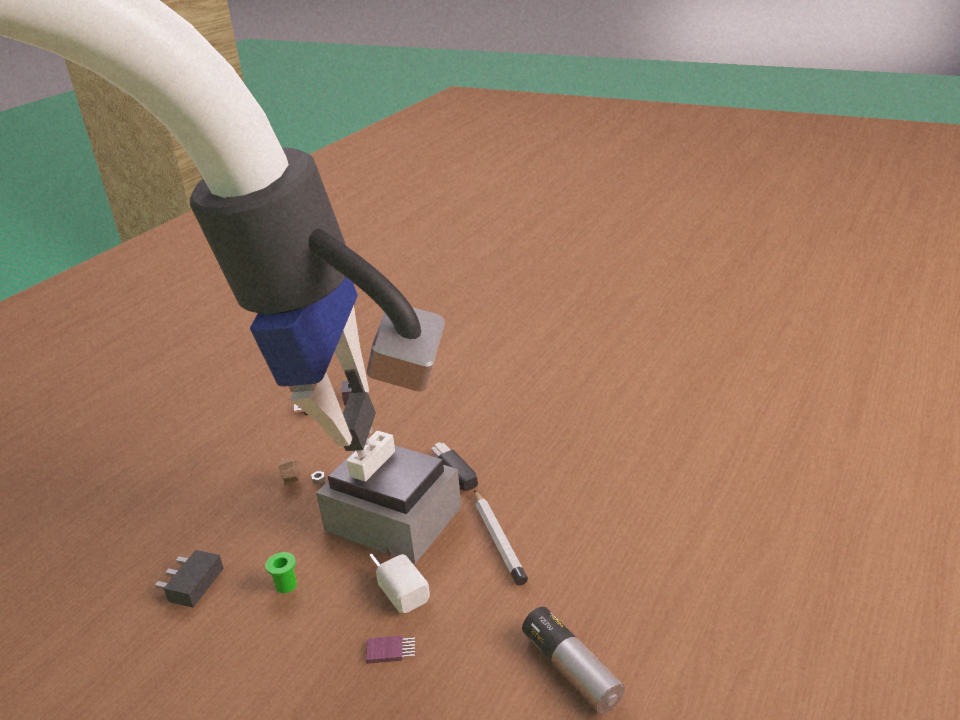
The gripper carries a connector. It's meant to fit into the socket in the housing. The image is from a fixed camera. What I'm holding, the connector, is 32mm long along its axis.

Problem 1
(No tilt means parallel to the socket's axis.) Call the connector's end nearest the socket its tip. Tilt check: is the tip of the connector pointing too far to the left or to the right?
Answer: right
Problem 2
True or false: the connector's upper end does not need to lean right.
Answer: false
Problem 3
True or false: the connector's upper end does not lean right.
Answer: true
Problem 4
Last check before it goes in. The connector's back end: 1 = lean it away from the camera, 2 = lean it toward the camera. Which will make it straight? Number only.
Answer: 1
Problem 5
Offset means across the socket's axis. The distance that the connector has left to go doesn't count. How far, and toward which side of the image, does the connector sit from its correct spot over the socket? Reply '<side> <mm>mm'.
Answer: left 2mm
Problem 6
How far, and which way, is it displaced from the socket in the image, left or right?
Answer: 2 mm left
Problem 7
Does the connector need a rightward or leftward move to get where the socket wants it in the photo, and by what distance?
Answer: Rightward, 2 mm
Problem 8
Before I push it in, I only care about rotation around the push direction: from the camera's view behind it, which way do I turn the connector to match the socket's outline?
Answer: Clockwise
